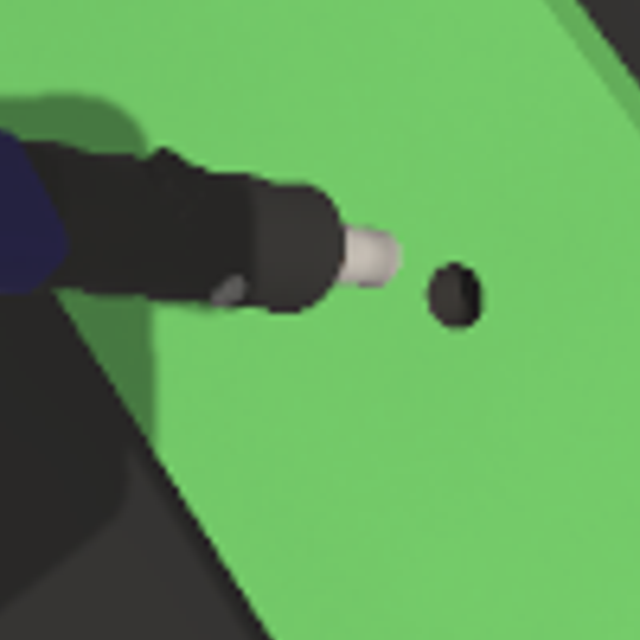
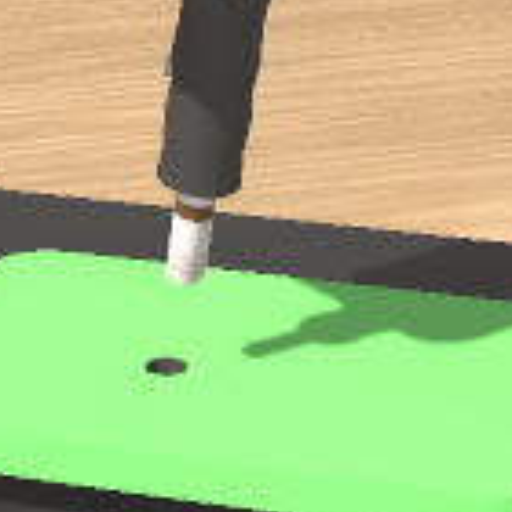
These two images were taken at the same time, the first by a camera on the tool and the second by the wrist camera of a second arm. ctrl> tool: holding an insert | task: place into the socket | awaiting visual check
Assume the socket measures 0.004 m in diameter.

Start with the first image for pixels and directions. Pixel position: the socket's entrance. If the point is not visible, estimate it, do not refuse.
[455, 296]
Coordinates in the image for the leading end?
[377, 258]
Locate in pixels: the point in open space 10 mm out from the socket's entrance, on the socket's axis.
[378, 320]
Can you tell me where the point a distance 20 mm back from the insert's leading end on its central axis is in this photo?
[193, 235]
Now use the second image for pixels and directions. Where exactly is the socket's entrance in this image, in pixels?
[166, 366]
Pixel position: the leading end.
[184, 275]
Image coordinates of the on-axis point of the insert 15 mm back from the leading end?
[206, 125]
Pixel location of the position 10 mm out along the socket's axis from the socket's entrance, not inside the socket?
[165, 268]
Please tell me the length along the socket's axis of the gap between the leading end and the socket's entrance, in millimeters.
10.7 mm
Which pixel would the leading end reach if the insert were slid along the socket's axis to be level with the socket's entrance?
[185, 381]
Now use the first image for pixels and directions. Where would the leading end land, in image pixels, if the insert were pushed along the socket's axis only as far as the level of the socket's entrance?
[459, 236]
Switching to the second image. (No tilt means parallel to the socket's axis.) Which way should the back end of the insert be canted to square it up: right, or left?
It should be canted left.
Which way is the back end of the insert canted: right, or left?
It's canted right.
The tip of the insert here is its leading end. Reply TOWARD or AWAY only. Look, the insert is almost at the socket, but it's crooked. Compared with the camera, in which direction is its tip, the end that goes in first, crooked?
AWAY
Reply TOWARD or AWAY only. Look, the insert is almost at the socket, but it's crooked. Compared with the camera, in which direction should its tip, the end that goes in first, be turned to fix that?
TOWARD
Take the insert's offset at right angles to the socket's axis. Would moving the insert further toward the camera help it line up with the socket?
No
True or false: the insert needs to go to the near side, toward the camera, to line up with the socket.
False
